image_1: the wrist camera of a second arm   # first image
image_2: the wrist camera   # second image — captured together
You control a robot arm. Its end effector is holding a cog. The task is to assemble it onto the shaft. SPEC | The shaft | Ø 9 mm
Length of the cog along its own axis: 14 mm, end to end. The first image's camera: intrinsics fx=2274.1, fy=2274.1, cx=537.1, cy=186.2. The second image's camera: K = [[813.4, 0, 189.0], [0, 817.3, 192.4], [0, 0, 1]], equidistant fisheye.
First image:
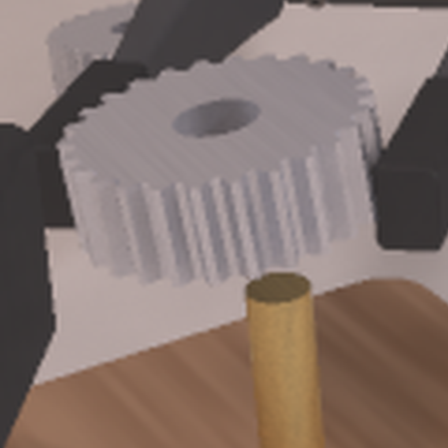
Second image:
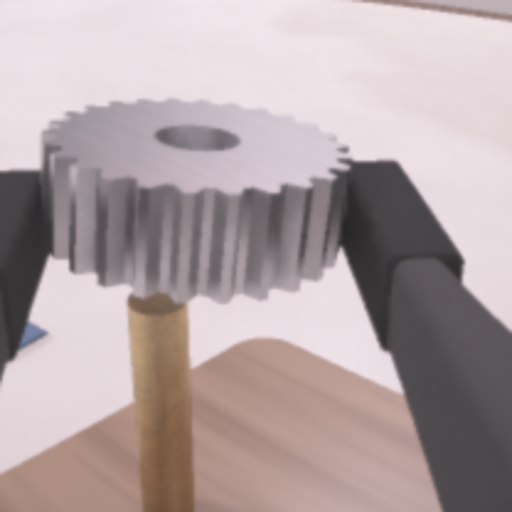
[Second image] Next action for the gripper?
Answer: Swing the cog's back end 5.5 deg left, pivoting on its leading end. Move the cog 5.1 mm left. Then guide it straight on.
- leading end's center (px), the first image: (235, 210)
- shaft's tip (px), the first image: (278, 287)
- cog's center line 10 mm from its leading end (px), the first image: (221, 142)
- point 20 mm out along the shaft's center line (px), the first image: (266, 152)
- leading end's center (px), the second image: (190, 232)
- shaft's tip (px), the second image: (157, 299)
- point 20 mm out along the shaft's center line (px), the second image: (150, 170)
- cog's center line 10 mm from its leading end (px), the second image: (195, 163)
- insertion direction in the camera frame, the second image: [0.03, 0.93, 0.38]
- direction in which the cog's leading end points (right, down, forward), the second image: [-0.07, 0.93, 0.36]
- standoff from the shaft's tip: 10.9 mm
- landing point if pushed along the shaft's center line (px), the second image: (192, 300)
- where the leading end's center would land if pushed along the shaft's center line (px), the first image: (242, 283)
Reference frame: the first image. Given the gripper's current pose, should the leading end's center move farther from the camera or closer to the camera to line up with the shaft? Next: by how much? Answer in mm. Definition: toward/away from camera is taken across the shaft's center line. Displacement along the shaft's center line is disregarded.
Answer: closer, 2.3 mm
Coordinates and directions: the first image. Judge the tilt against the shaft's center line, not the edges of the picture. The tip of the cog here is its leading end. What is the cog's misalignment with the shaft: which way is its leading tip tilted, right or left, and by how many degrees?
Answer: Right, 5.5 degrees
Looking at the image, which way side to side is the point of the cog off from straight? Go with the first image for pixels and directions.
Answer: Right
